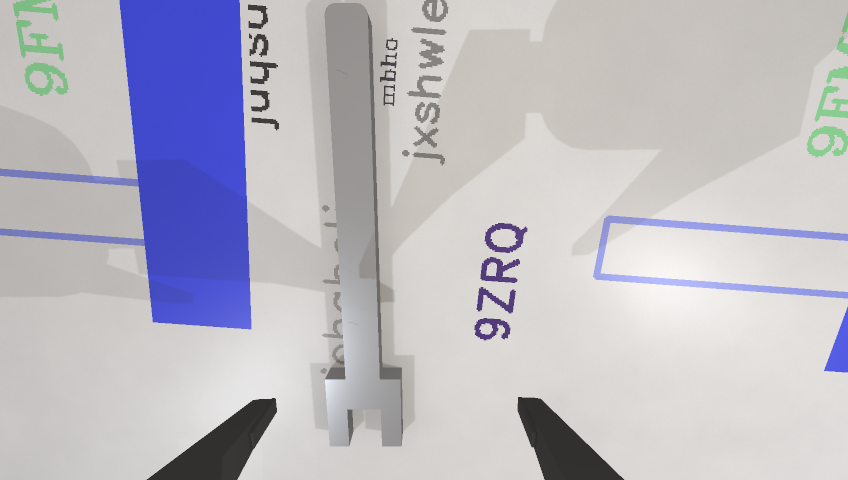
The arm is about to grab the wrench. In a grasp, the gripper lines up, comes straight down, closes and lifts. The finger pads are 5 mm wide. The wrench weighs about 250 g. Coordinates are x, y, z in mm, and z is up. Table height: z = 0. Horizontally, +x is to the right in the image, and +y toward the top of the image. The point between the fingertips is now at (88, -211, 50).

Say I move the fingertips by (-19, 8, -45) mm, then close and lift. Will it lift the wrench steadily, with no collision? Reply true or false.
true

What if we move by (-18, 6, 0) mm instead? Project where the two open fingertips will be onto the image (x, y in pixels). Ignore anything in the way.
(219, 387) and (462, 386)

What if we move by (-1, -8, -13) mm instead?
(291, 398) and (503, 397)

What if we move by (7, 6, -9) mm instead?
(307, 370) and (532, 369)
